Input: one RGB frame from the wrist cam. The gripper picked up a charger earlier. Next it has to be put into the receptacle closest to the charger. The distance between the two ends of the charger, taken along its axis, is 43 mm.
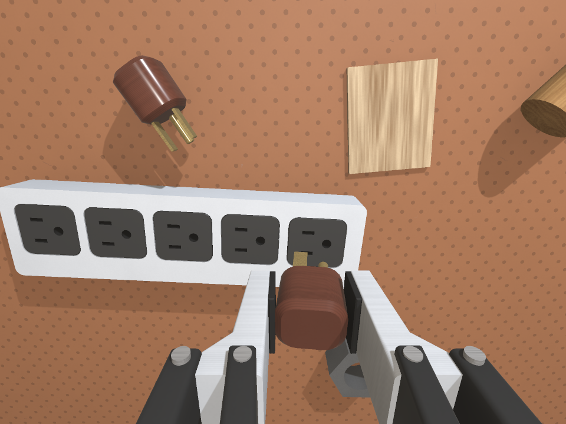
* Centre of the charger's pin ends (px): (311, 264)
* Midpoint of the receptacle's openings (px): (316, 243)
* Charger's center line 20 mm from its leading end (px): (310, 290)
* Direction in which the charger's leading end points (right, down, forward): [0.10, -0.37, 0.93]
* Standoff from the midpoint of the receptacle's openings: 24.7 mm
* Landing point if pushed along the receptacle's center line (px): (306, 243)
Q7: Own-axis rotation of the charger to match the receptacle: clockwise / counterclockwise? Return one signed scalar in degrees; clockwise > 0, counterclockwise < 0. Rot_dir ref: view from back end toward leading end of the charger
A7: 3
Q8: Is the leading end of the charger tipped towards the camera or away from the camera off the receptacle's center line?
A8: Towards
